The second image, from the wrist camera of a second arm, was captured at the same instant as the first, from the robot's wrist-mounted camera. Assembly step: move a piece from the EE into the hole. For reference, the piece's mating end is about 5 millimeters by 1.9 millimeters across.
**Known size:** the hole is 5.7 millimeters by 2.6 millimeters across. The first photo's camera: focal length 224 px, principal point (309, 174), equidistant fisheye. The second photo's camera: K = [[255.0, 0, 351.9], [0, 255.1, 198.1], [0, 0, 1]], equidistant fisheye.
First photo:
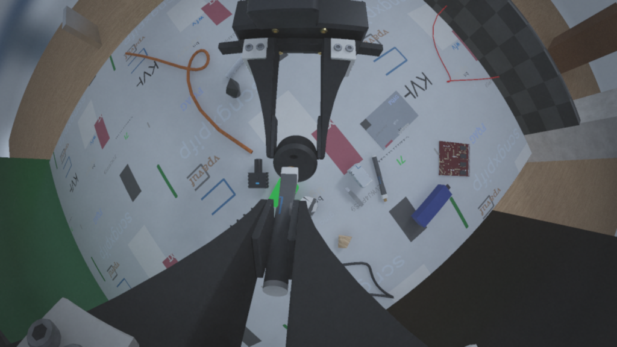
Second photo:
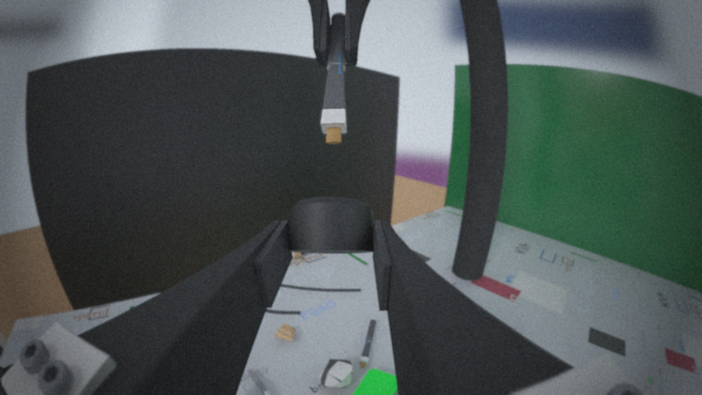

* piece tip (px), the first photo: (290, 168)
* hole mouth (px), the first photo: (293, 157)
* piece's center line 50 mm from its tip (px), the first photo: (281, 239)
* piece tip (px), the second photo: (333, 142)
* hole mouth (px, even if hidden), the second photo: (332, 201)
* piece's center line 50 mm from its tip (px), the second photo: (337, 43)
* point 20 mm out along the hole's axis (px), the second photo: (333, 145)
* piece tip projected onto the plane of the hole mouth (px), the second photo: (332, 198)
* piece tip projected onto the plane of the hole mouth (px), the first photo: (293, 152)

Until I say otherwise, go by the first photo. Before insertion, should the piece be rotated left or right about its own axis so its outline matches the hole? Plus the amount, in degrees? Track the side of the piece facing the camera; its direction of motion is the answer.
Can't tell exactly from this view: somewhere between 17.0° left and 16.0° right. I'd look again from closer, or from another side.

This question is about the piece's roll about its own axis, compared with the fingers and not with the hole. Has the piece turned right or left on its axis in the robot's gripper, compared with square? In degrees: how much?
Unclear from this view: somewhere between 5.0° left and 28.0° right. A closer look or another angle would help.

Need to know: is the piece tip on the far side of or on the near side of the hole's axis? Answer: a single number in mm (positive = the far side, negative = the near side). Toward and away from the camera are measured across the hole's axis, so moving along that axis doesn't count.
-3.2

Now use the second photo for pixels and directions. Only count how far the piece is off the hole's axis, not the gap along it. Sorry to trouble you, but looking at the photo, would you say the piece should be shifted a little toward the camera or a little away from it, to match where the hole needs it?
away

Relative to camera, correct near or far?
Far
